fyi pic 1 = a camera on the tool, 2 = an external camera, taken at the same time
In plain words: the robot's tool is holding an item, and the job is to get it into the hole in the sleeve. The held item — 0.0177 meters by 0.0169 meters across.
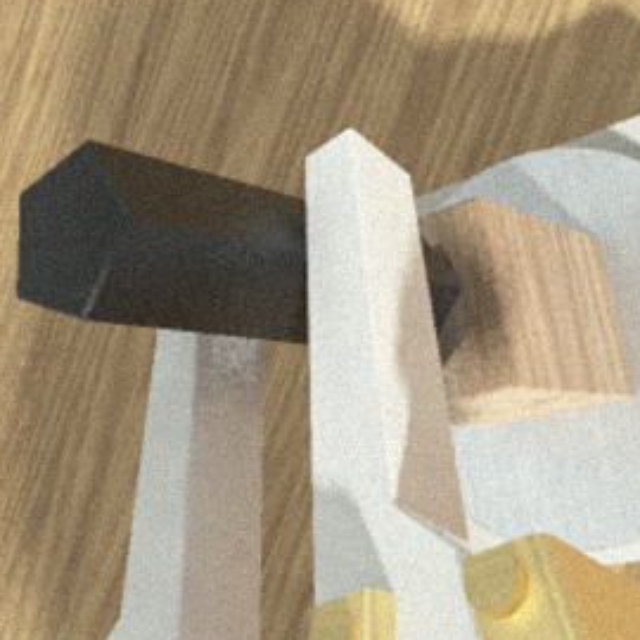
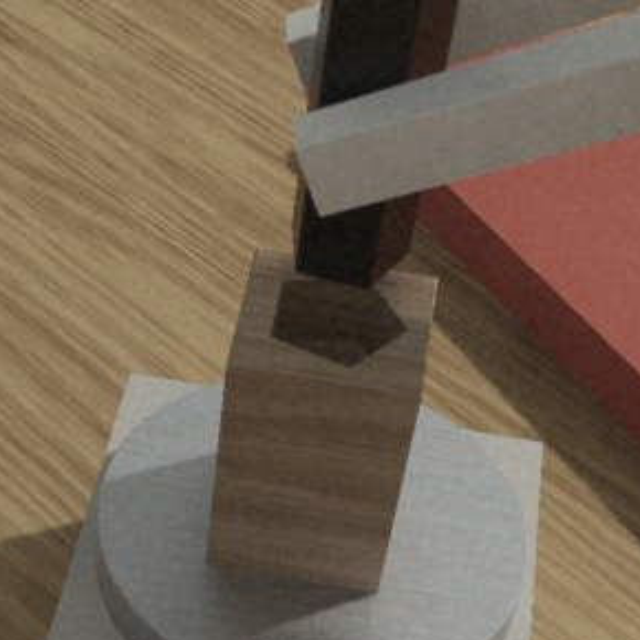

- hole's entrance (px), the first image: (415, 312)
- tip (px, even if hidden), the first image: (406, 296)
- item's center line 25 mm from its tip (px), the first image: (295, 275)
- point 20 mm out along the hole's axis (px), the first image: (335, 298)
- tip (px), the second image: (344, 252)
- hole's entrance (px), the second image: (335, 317)
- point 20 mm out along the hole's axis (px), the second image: (353, 208)
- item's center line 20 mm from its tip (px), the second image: (363, 136)
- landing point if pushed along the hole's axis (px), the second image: (336, 299)
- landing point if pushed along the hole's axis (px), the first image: (439, 302)

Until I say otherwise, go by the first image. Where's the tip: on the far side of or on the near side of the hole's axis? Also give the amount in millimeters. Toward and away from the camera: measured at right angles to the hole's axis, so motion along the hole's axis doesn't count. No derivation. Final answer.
near side, 4 mm

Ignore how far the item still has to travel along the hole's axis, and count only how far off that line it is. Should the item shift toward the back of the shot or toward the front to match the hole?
Toward the back

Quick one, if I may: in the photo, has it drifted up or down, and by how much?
Up, 2 mm

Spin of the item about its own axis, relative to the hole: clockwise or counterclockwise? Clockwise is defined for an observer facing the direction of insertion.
counterclockwise

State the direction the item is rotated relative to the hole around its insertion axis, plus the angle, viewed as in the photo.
counterclockwise, 11°

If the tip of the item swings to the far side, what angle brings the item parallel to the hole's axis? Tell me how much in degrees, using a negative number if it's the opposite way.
0
